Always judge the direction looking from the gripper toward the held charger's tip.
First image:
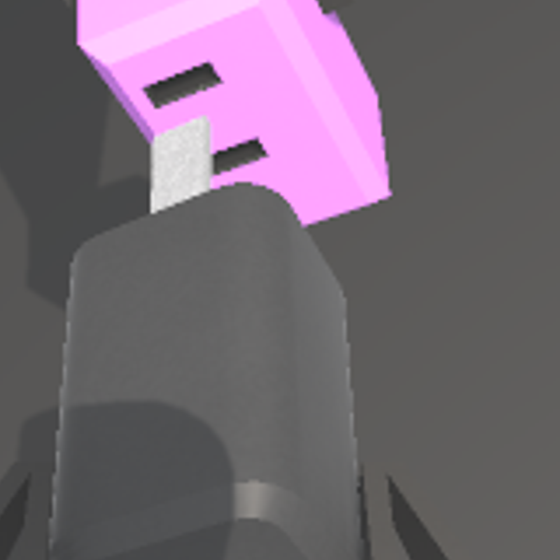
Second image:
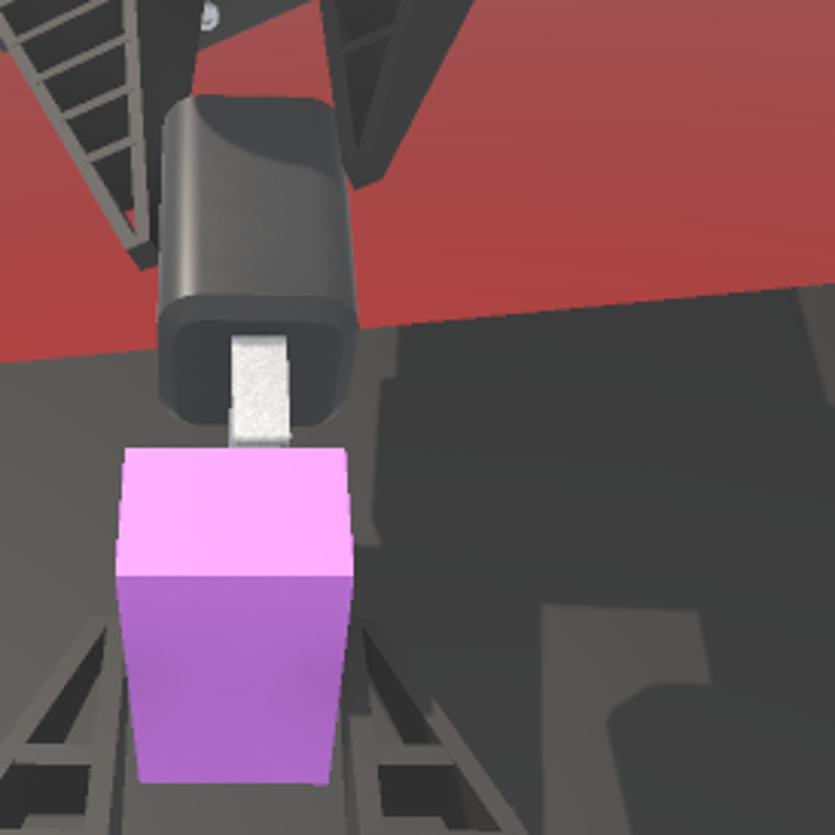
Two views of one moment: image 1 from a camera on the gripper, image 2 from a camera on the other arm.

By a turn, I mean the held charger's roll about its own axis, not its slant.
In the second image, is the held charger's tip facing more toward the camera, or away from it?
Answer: toward
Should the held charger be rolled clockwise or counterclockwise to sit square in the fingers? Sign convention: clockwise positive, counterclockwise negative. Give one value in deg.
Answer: 27
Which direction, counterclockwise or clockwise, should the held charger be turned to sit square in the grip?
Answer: clockwise
